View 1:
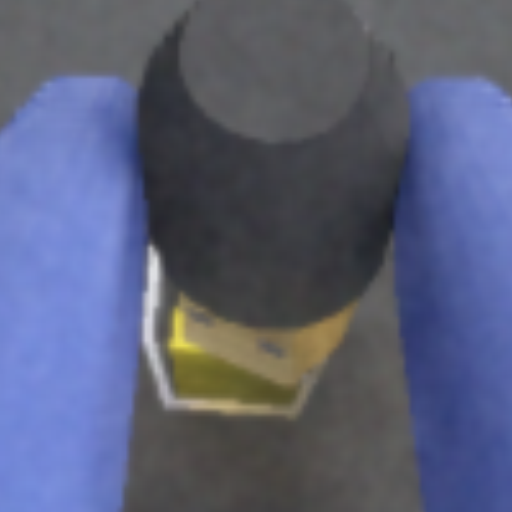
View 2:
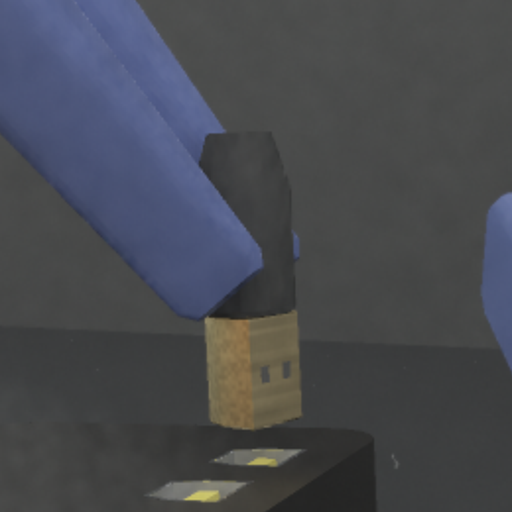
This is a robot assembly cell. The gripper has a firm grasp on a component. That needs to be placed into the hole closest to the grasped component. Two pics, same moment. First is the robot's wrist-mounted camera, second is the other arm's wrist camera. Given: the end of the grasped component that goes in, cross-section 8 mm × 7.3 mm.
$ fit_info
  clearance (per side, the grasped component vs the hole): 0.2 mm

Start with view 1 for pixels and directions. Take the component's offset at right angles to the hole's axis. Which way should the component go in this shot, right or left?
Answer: It should go left.

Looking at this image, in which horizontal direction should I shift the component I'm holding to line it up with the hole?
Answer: To the left.

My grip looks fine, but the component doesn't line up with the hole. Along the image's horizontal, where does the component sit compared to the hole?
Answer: To the right of it.

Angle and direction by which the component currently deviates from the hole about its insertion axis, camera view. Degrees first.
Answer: 20° clockwise

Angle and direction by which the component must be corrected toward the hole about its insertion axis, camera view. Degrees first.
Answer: 20° counterclockwise

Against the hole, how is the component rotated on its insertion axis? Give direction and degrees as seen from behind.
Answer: Clockwise 20°
